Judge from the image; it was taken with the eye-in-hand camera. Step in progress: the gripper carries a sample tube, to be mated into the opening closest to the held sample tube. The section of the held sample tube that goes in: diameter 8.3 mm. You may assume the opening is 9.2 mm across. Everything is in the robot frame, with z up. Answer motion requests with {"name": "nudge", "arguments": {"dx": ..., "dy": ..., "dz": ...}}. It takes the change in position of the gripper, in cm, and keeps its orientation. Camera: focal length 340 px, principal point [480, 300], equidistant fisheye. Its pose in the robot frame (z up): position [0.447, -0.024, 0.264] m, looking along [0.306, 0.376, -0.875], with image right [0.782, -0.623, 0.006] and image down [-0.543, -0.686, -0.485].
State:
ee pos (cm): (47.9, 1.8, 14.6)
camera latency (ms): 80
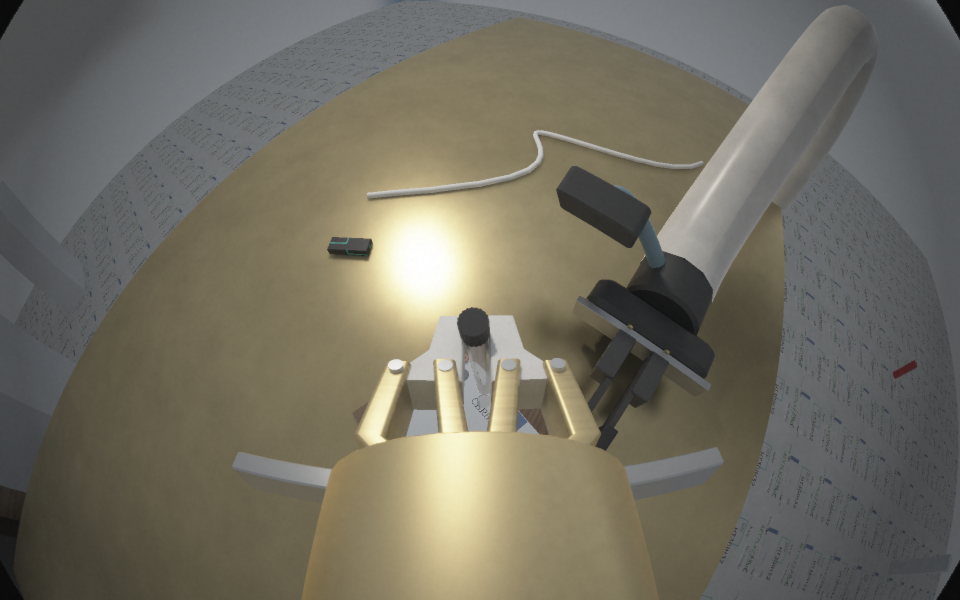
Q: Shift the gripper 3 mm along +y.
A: {"name": "nudge", "arguments": {"dx": 0.0, "dy": 0.3, "dz": 0.0}}
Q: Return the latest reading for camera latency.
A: 80 ms
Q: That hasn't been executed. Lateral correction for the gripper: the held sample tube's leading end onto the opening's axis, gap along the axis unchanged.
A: {"name": "nudge", "arguments": {"dx": 0.0, "dy": 0.0, "dz": 0.0}}
